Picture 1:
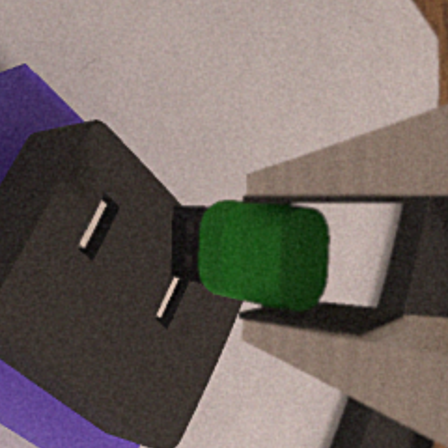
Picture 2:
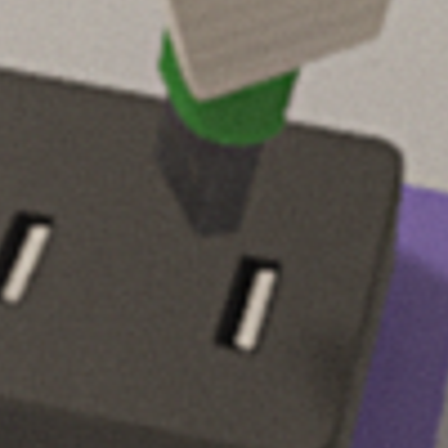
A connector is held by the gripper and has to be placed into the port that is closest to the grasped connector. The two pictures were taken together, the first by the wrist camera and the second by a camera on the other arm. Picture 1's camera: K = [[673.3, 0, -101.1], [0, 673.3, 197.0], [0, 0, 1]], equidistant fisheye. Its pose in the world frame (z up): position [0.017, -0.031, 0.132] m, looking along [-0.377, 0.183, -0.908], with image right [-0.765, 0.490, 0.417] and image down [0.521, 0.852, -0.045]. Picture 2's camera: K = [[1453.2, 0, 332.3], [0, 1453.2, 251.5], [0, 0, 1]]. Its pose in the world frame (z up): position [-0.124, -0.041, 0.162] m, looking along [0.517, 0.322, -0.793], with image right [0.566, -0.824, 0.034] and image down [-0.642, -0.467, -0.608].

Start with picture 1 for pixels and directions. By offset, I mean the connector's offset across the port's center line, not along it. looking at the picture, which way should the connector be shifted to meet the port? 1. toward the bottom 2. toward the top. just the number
2
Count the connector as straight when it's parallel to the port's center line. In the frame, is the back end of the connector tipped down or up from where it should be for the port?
down
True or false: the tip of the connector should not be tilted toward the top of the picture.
True
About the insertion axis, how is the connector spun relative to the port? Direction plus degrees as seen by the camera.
CCW 36°
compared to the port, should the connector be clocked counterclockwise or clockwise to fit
clockwise
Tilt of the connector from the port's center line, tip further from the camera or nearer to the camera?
Further
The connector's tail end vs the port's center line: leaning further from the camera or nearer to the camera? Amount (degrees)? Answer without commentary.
Nearer, 15°
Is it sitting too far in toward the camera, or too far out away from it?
Too far out away from it
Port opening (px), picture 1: (99,226)
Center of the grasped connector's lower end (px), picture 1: (181,240)
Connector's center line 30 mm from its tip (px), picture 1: (301,258)
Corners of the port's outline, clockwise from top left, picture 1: (105,192), (120,207), (92,261), (76,247)
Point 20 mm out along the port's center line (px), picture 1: (179,225)
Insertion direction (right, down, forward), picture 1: [-0.42, 0.04, 0.91]
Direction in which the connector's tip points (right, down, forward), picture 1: [-0.16, -0.02, 0.99]
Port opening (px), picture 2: (247,302)
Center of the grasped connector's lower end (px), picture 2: (194,194)
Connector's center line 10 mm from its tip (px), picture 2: (215,113)
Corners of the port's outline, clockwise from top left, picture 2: (240,253), (283,261), (255,354), (210,345)
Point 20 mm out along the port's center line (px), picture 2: (245,178)
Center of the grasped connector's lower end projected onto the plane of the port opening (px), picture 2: (201,295)
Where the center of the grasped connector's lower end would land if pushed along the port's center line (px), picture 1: (116,240)
